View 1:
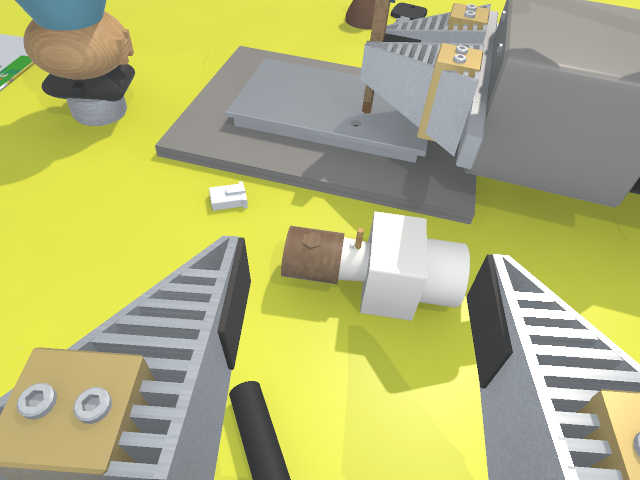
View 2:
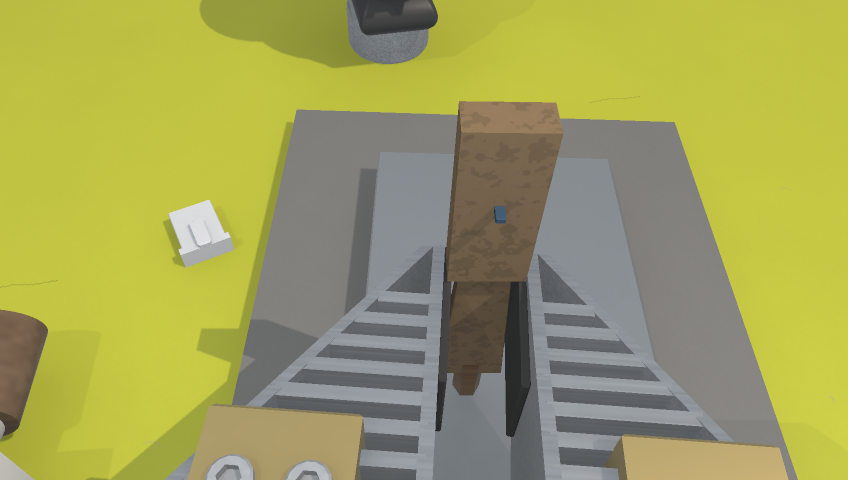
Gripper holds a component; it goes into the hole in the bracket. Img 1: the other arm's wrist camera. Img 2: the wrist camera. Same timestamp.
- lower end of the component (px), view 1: (366, 111)
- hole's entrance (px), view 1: (356, 123)
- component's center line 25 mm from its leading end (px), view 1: (373, 64)
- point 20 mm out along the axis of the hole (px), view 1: (361, 86)
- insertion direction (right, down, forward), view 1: [-0.06, 0.68, 0.73]
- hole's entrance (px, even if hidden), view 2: (419, 374)
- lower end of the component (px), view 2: (465, 386)
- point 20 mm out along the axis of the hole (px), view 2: (422, 320)
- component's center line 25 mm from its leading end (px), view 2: (477, 315)
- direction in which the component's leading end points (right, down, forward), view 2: [-0.03, 0.64, 0.77]
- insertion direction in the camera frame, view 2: [-0.03, 0.64, 0.77]
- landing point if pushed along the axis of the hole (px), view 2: (464, 391)
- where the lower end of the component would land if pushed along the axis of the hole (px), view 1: (365, 115)
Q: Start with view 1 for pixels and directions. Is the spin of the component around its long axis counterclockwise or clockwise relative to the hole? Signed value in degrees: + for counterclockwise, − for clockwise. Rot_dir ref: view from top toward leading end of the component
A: 2
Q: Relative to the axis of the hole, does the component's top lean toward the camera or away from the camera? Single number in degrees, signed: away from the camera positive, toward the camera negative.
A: 0
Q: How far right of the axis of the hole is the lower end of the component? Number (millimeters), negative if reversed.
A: 4.3
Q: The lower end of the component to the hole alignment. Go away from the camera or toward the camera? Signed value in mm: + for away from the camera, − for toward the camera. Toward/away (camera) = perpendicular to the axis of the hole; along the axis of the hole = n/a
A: -8.3
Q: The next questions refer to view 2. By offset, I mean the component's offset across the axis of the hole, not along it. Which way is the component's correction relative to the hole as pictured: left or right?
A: Left
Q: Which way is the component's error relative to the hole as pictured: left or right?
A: Right
